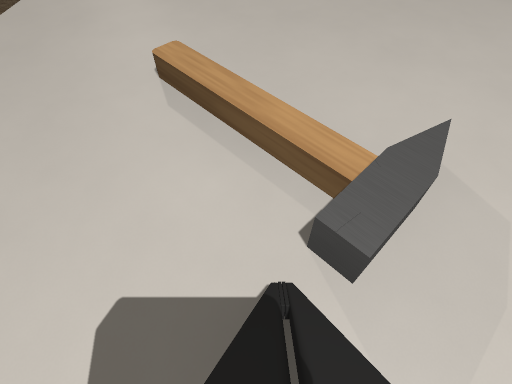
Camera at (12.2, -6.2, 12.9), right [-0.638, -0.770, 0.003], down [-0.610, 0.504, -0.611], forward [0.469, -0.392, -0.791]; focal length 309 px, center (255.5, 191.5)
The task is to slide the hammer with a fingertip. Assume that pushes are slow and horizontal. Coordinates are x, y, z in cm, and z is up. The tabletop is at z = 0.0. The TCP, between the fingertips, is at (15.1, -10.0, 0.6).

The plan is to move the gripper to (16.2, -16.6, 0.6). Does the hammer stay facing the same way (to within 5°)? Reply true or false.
true
